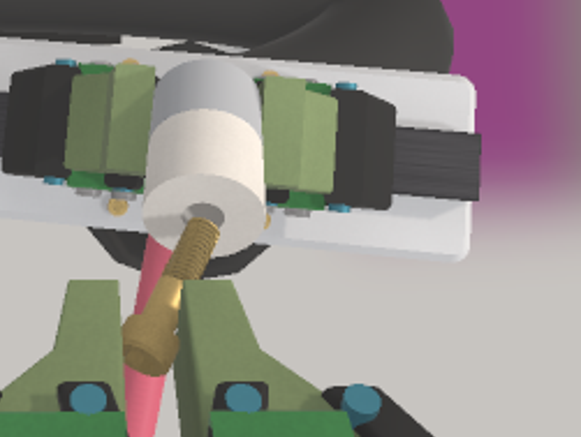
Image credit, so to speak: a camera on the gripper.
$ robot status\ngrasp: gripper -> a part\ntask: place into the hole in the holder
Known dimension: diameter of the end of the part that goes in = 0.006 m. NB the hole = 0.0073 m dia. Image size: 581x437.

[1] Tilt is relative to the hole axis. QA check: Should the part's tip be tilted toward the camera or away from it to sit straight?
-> The tip should be tilted 6° away from the camera.
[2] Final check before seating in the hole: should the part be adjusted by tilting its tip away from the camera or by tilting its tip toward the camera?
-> It should be adjusted by tilting its tip 6° away from the camera.
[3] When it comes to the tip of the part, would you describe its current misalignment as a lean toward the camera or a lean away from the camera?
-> Toward
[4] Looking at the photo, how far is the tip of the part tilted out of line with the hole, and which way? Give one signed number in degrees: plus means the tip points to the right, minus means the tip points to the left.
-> 20°
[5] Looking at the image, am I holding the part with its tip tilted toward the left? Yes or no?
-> No
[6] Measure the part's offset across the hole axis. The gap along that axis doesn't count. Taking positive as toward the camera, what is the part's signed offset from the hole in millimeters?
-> -1 mm
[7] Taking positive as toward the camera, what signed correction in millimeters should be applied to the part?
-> +1 mm
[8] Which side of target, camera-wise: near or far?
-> Far.
